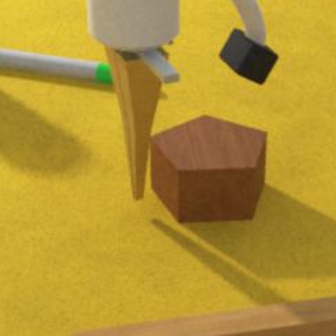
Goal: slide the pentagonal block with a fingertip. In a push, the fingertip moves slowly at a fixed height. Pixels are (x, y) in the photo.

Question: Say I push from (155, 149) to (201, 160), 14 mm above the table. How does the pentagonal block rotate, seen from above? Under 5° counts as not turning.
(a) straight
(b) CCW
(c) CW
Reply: c
